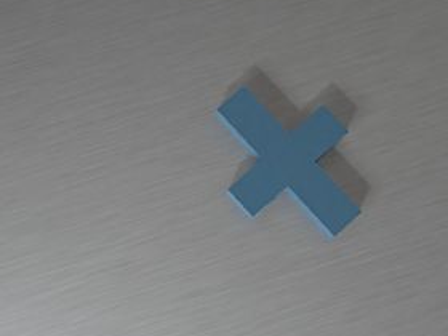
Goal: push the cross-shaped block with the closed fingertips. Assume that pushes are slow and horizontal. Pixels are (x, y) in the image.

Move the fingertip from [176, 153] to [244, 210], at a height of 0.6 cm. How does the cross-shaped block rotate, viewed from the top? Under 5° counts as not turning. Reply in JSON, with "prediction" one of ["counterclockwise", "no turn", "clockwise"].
{"prediction": "counterclockwise"}
